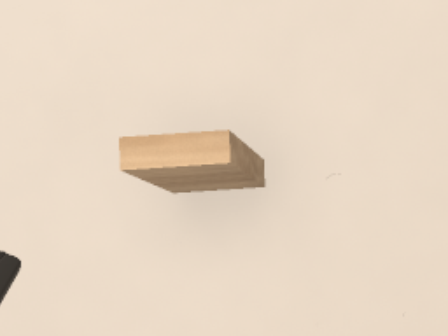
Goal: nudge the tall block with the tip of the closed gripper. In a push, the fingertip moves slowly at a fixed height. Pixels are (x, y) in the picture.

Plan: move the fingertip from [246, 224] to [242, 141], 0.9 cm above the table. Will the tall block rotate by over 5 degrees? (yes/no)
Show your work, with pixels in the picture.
In the picture, it goes mostly up.
The center of mass is at [198, 164]. Projected to the push's height, it's at [215, 174].
The push's line passes right of the center of mass.
Pushing up, right of the center of mass, turns it counterclockwise.
Answer: yes
